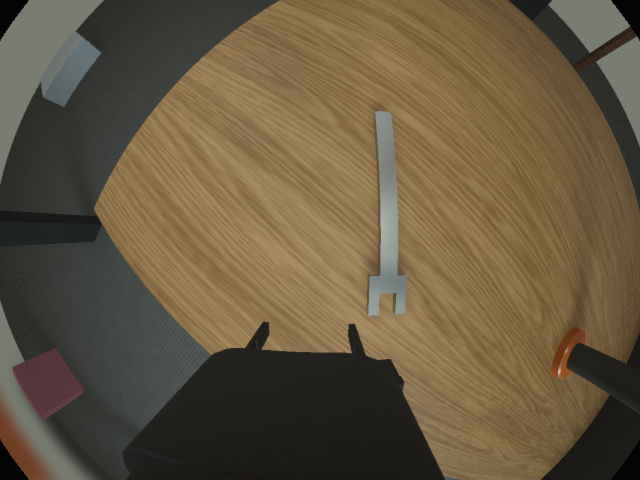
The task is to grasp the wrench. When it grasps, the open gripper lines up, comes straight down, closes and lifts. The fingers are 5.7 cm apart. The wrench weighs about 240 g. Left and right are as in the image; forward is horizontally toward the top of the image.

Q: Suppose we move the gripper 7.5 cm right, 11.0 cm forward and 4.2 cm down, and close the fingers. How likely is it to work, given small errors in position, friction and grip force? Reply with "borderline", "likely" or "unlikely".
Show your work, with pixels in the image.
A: Open fingertips: [364, 185] and [424, 188]
Their height above the table: 0.6 cm
Way in: clear.
The fingers overlap it by 0.4 cm from their tips.
Width at the pads: 1.5 cm
Once gripped, the pads press on it head-on.
Weight: about 240 g
Center of mass: [387, 219], 2.9 cm horizontally from the middle of where it's gripped
The pads can hold that.
Answer: likely
